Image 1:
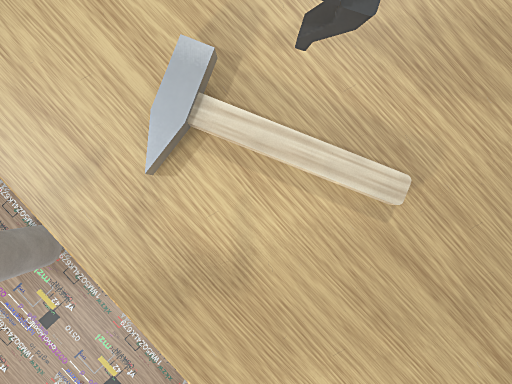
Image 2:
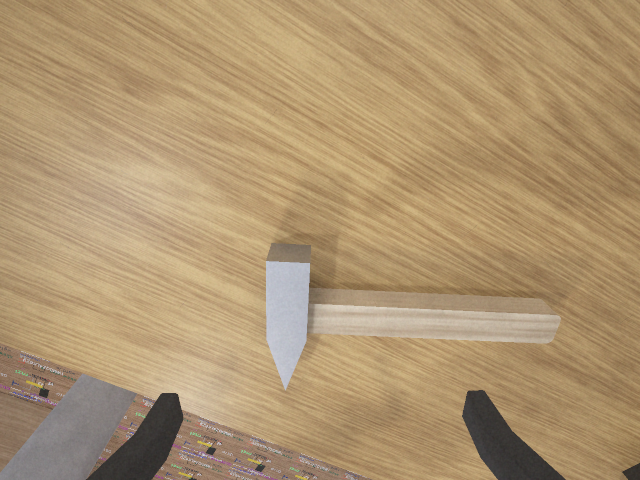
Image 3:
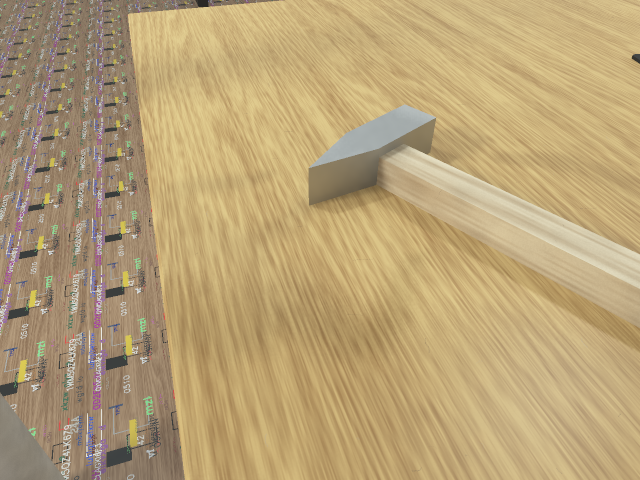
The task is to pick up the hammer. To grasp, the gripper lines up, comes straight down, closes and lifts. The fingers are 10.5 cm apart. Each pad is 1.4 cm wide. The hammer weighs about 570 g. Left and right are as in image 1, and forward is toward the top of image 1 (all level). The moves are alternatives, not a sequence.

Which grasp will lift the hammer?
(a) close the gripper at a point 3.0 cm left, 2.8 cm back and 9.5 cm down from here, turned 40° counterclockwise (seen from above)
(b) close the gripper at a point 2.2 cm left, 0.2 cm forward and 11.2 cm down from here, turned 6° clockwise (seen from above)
(b)
